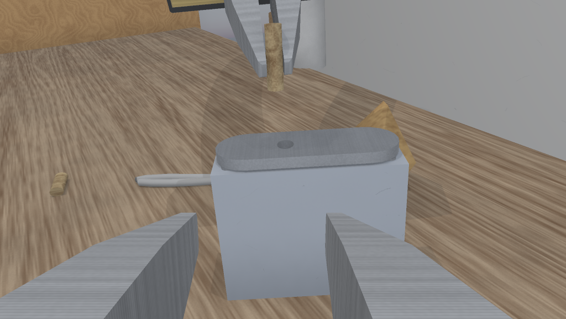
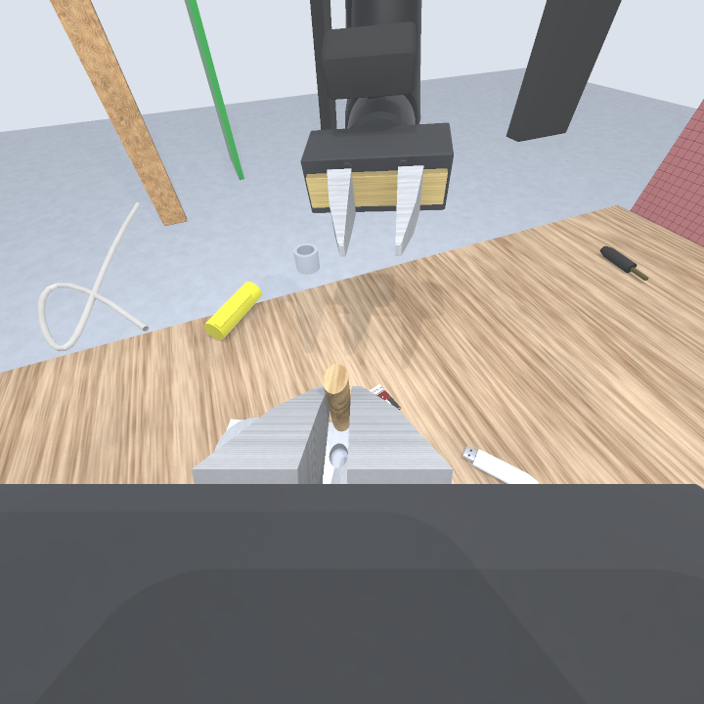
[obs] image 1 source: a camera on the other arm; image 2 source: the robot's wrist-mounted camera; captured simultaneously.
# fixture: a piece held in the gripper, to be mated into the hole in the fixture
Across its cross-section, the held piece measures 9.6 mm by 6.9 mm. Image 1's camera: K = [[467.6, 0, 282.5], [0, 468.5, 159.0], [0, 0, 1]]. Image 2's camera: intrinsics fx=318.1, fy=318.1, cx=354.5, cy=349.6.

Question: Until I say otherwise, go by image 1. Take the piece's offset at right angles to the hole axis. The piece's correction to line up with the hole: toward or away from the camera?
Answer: Away

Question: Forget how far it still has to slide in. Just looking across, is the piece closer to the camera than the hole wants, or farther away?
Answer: closer

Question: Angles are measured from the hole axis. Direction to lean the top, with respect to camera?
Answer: Toward the camera.

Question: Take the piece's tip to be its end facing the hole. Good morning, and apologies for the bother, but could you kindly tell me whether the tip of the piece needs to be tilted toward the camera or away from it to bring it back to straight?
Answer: Away

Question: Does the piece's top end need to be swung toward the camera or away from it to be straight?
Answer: The top end needs to be swung toward the camera.

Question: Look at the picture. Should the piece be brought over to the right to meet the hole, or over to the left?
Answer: right
